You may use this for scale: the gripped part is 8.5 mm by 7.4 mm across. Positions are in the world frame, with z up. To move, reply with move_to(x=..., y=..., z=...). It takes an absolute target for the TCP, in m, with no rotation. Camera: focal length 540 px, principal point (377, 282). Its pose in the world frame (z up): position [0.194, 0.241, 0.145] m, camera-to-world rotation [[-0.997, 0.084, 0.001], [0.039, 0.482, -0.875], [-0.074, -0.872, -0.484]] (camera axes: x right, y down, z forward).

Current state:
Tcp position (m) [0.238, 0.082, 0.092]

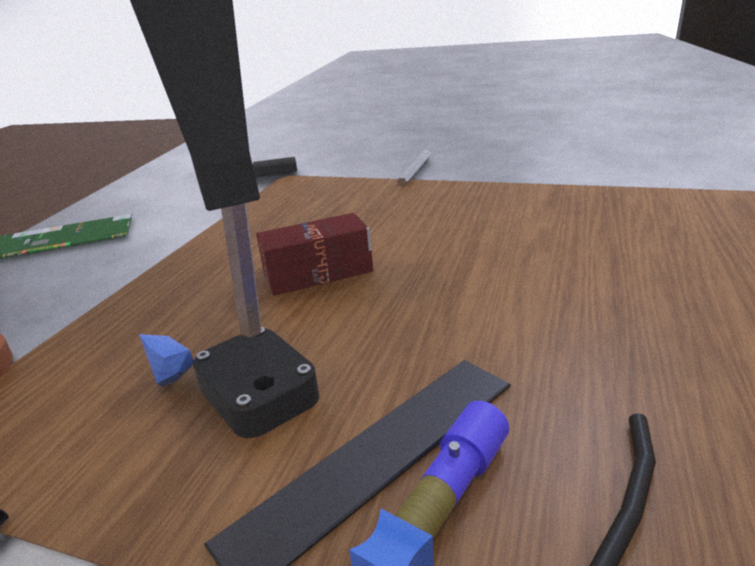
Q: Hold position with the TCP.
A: move_to(x=0.238, y=0.082, z=0.092)
